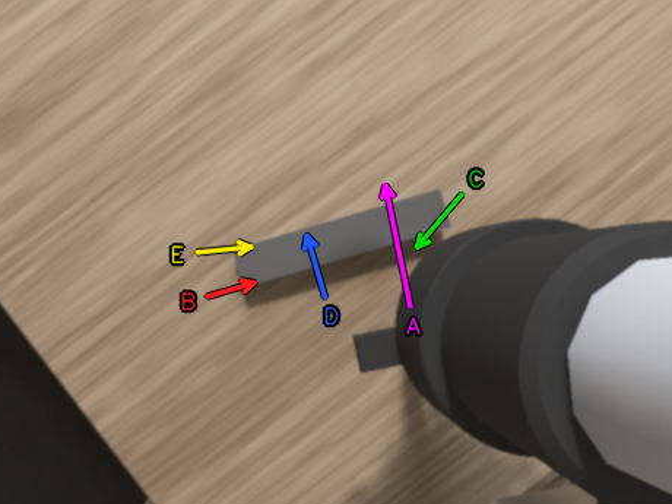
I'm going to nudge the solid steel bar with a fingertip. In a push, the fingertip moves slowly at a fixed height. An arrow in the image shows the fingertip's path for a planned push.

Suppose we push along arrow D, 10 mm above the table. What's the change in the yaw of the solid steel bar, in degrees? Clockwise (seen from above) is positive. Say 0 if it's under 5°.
20
